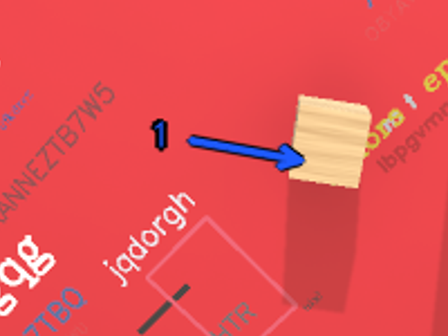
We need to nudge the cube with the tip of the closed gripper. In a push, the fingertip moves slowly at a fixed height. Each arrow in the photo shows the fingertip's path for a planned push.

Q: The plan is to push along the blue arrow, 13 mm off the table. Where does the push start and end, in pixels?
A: From [191, 140] to [299, 160]

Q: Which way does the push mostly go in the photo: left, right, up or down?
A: right

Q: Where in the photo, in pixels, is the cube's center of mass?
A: [328, 140]

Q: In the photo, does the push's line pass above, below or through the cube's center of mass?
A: Below it

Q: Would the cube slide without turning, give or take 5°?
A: No
